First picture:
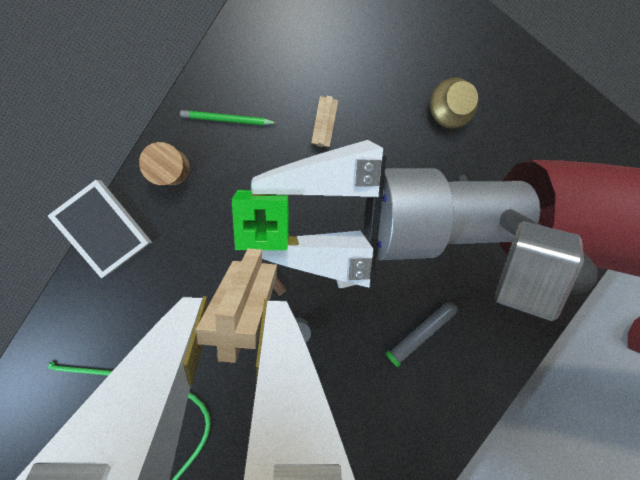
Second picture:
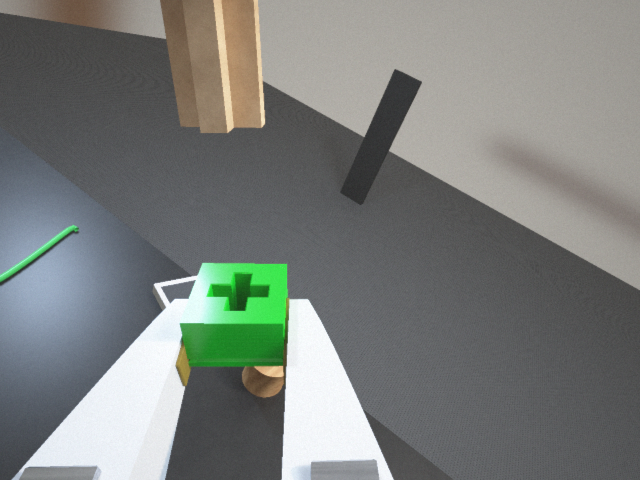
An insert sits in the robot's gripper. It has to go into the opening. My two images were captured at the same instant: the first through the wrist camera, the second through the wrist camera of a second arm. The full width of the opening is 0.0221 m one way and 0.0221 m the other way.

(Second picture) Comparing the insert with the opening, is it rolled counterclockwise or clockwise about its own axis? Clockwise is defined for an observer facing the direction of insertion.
clockwise
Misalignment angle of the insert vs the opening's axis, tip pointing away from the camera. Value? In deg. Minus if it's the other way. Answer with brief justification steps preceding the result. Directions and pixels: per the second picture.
If it were straight, the insert would be seen about 75° from end-on
It's seen about 80° from end-on
Its tail end leans 80 - 75 = 5° away from the camera, so its tip points toward the camera
So: -5
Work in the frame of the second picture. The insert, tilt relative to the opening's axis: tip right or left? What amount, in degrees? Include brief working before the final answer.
Tip at (224,124)
20 mm back along its center line: (215,42)
If it were straight, that would be at (216,42)
The difference has a component of 1.1 px left
At about 4.14 px/mm, that's 1.1 / 4.14 = 0.3 mm
Its tail end leans asin(0.3 / 20) = 1° that way, so its tip points right
So: right, 1°
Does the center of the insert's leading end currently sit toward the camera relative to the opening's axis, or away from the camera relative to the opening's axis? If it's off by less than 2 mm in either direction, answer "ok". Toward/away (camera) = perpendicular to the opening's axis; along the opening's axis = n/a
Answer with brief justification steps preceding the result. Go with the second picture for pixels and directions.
The second picture: tip at (224,124), opening at (239,290)
The first picture: tip at (254,268), opening at (260,225)
Let g be the gap along the axis, d the offset away from the second picture's camera, and s the offset to the right in the second picture
s ≈ 0.3 mm
In the second picture it looks 46.0 mm out along the axis: 0.78 g + 0.63 d = 46.0
In the first picture it looks 3.5 mm across the axis (right is positive): -0.87 d - 0.49 s = 3.5
Solving: g = 62.4 mm, d = -4.2 mm
So: toward
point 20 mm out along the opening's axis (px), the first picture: (256,237)
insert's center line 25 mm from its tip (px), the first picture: (243,296)
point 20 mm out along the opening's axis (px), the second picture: (234,245)
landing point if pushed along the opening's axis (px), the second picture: (240,297)
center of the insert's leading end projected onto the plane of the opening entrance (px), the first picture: (266,224)
